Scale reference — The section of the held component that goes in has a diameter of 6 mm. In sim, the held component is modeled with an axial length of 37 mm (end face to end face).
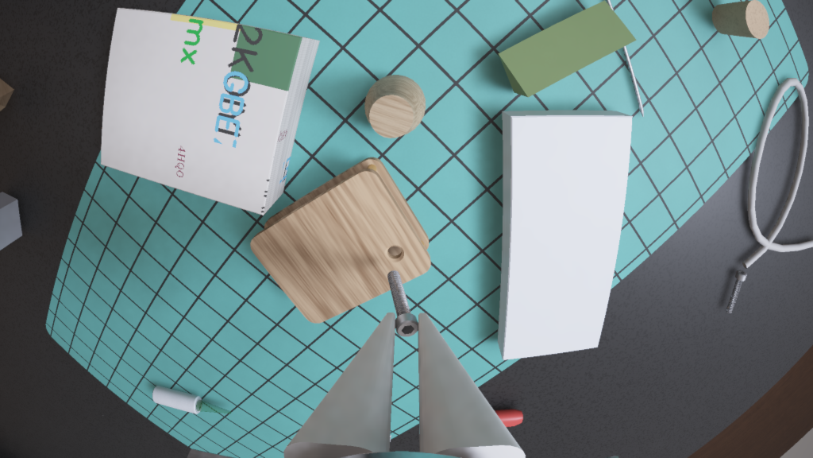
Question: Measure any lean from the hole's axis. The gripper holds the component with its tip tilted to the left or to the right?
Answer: The tip is tilted to the left.

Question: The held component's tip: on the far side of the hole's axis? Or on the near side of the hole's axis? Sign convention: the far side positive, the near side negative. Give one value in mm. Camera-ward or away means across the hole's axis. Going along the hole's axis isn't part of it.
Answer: +4.9

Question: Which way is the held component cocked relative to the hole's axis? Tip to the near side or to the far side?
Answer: near side

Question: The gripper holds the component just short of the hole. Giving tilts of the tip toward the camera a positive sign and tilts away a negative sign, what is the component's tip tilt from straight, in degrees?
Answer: +6°

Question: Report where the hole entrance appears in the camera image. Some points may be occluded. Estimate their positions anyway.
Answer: (394, 253)

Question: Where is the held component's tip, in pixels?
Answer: (393, 275)

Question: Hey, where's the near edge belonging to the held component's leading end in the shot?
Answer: (393, 270)

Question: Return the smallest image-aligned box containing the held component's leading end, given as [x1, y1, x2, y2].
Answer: [387, 270, 399, 279]

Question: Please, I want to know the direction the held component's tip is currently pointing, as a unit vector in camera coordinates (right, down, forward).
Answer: [-0.18, -0.50, 0.84]

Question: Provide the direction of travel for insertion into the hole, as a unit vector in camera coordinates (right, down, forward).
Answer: [0.01, -0.41, 0.91]

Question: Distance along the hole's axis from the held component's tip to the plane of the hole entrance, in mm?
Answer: 12.2 mm

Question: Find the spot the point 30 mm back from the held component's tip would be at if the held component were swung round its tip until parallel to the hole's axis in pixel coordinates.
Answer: (390, 312)

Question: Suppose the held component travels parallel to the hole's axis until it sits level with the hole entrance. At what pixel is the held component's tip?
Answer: (394, 262)
